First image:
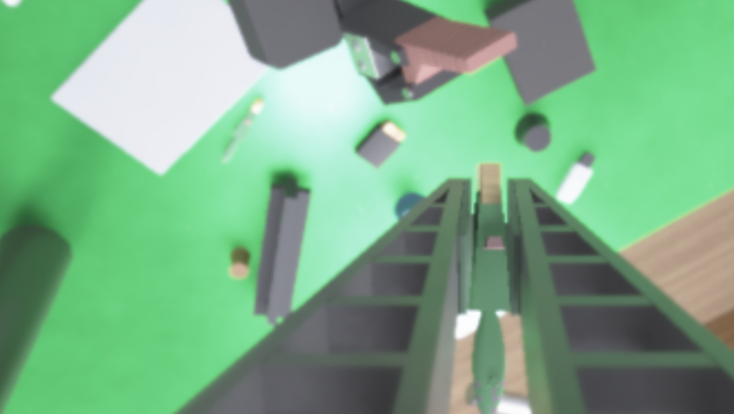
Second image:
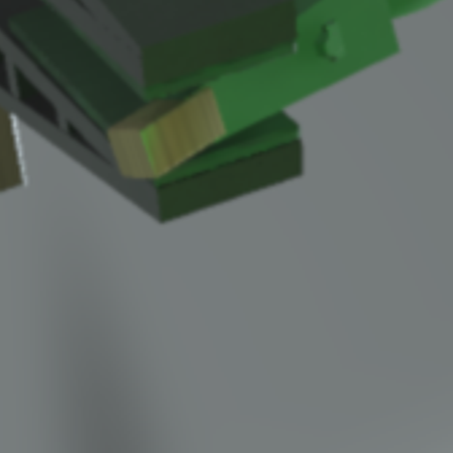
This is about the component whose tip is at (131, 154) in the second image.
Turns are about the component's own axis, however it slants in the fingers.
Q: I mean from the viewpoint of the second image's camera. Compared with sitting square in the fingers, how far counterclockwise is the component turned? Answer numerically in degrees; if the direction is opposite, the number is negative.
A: 17
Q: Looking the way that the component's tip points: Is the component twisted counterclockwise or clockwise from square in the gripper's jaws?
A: clockwise
